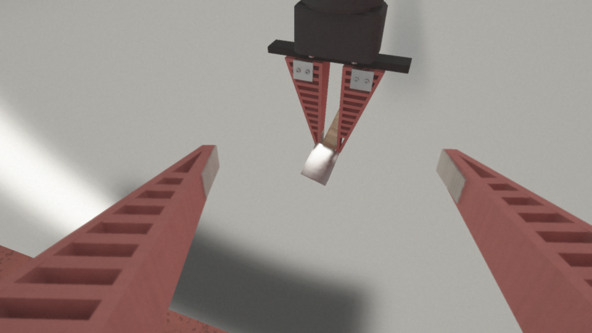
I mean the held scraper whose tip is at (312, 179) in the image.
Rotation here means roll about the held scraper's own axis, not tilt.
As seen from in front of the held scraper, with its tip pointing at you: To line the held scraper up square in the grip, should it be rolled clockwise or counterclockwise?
Counterclockwise
